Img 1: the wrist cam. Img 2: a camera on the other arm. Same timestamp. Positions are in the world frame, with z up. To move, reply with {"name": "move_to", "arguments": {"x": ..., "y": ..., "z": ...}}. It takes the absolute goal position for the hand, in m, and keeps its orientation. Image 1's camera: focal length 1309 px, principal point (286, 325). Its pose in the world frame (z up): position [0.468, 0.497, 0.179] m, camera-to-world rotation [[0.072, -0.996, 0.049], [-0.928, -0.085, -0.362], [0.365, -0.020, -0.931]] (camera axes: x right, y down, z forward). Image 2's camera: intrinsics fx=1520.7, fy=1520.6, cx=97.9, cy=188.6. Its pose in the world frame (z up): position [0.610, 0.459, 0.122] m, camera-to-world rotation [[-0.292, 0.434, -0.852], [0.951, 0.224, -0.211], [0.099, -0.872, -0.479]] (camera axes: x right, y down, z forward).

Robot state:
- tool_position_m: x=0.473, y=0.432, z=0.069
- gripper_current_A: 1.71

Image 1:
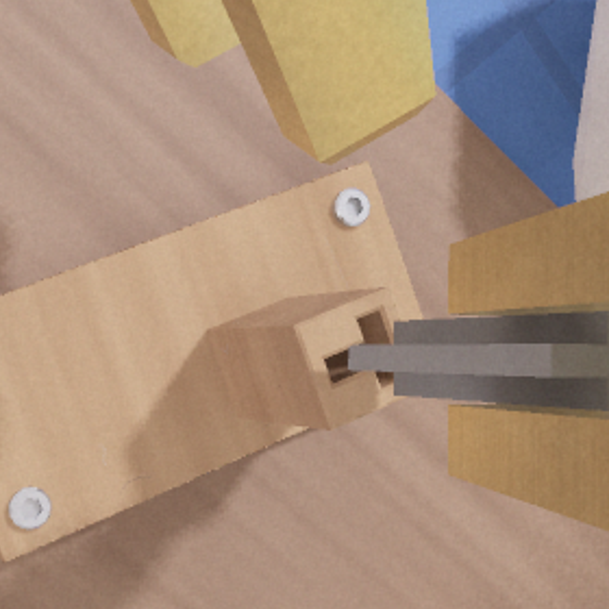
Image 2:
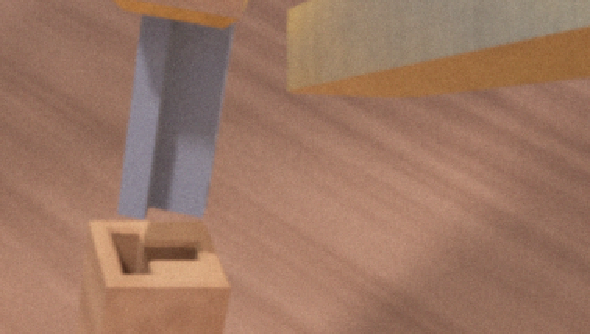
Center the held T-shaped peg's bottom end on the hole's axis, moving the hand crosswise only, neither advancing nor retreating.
{"name": "move_to", "arguments": {"x": 0.473, "y": 0.432, "z": 0.069}}
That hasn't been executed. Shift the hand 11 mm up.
{"name": "move_to", "arguments": {"x": 0.473, "y": 0.432, "z": 0.080}}
